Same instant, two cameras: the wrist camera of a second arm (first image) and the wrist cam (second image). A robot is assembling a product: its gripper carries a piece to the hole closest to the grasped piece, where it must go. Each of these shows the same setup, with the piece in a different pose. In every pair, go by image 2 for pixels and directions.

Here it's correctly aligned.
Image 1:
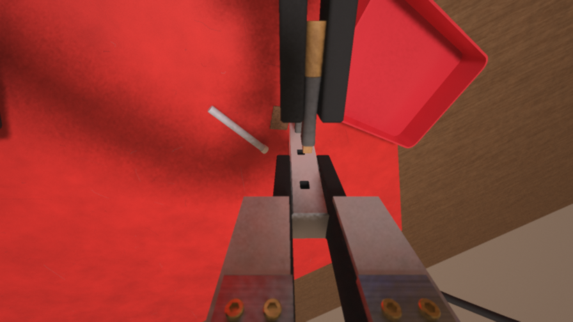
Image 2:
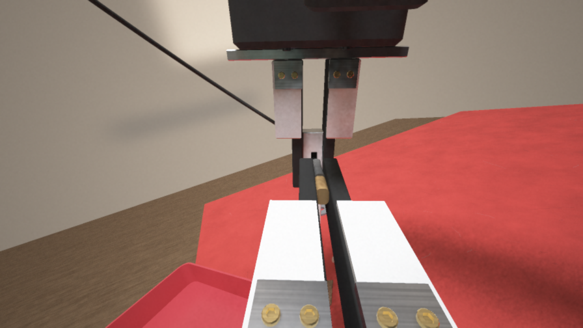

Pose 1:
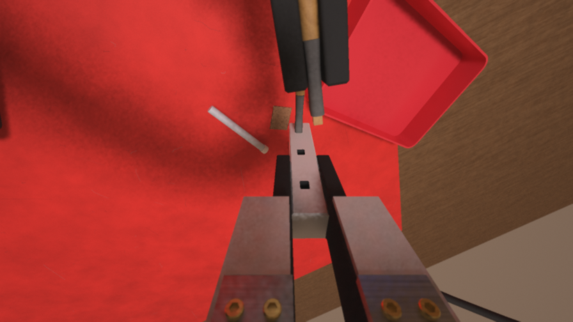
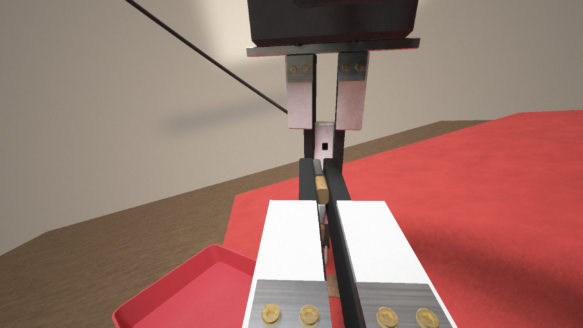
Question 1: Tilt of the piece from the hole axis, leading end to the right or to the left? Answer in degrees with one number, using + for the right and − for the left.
-9
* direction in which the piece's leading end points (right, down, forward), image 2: [0.04, -0.30, 0.95]
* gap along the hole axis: 30.0 mm
